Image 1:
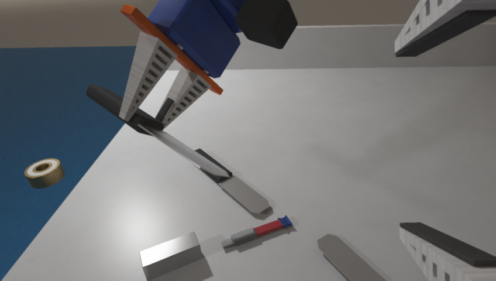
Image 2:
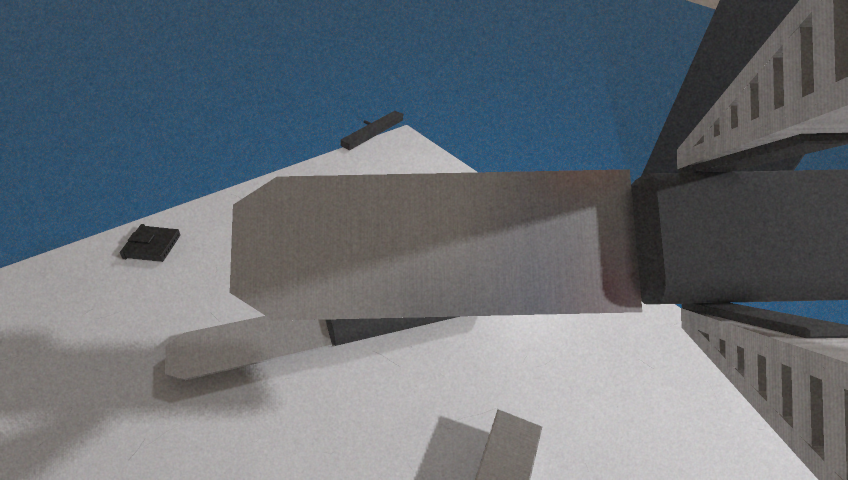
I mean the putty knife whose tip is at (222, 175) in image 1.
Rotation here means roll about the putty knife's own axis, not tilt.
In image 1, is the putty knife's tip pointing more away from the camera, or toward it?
Toward

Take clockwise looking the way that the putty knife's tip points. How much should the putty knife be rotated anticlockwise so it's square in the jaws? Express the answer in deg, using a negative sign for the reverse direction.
+8
